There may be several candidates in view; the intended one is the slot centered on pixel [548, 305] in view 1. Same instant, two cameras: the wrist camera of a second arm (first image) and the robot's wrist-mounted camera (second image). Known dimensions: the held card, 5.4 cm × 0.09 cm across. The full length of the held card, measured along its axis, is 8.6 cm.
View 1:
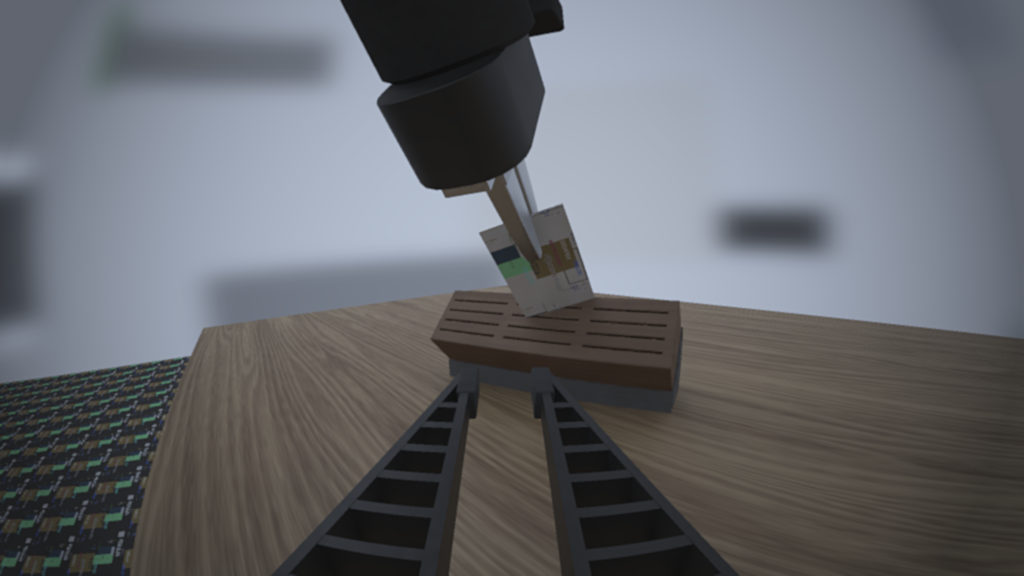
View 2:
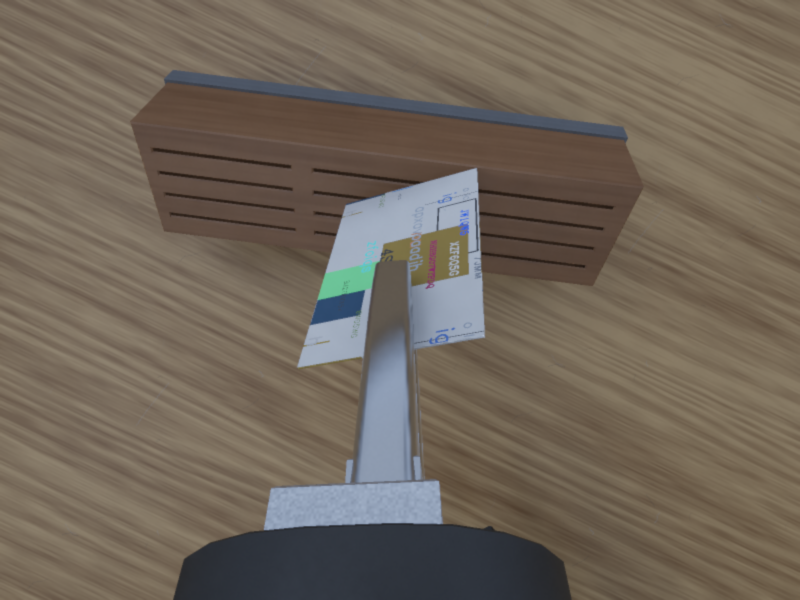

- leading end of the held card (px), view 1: (560, 307)
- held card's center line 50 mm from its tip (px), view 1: (539, 260)
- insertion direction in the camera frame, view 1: [0.39, 0.62, 0.68]
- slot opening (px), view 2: (382, 179)
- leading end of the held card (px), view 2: (409, 187)
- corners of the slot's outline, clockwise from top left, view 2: (315, 169), (449, 186), (449, 189), (315, 172)
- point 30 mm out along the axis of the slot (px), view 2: (372, 226)
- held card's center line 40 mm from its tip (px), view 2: (400, 249)
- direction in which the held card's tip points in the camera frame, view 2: [0.09, -0.68, 0.73]
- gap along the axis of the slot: 0.6 mm
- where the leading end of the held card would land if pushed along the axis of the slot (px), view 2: (409, 186)
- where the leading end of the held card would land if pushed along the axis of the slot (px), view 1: (560, 308)
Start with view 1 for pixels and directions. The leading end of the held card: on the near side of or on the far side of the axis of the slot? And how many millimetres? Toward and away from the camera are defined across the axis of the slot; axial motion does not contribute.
near side, 7.9 mm
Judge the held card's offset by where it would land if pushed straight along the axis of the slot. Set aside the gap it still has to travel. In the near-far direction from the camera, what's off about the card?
It's too near the camera.
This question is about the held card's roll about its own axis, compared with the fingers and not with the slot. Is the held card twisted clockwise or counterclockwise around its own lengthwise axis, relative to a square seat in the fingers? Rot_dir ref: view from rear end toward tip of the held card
counterclockwise
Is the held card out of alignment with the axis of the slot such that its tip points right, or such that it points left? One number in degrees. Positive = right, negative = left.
-1.5
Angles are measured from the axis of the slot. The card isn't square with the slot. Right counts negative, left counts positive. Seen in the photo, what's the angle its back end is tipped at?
-1.5°
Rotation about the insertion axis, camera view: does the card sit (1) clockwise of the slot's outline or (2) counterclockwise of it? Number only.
2
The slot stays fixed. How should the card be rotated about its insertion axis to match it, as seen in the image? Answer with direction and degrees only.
clockwise 25.4 degrees
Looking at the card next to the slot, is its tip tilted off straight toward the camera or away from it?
Its tip is tilted off toward the camera.
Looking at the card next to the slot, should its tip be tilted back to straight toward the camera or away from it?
Its tip should be tilted back away from the camera.
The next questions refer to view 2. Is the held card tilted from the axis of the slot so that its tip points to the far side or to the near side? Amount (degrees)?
far side, 2.7°
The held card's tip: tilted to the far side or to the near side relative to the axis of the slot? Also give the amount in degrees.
far side, 2.7°
